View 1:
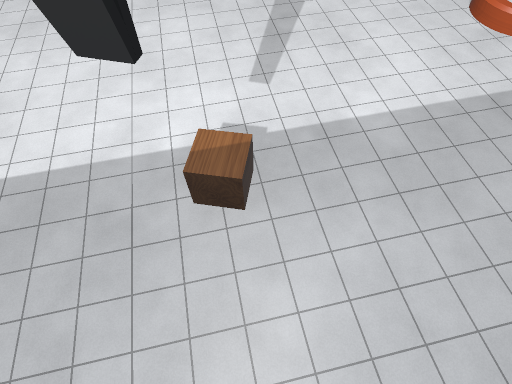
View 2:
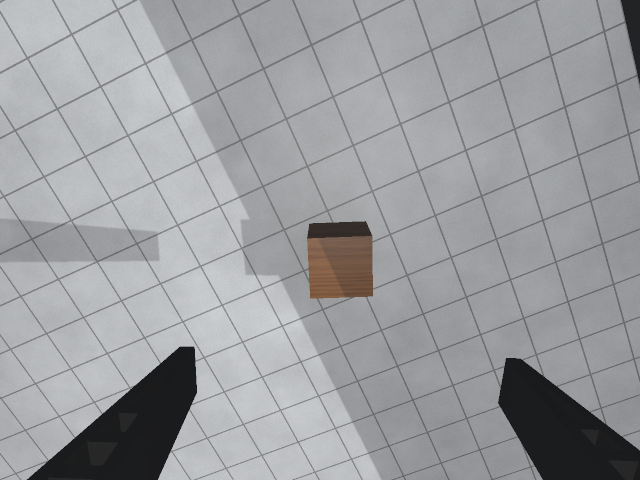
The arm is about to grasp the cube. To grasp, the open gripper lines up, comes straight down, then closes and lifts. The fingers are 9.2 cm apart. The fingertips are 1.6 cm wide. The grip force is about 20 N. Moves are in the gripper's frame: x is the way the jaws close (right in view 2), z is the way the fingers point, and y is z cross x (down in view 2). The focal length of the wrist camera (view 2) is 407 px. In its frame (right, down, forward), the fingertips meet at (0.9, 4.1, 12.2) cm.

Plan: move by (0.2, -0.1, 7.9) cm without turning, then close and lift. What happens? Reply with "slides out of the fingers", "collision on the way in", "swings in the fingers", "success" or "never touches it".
never touches it
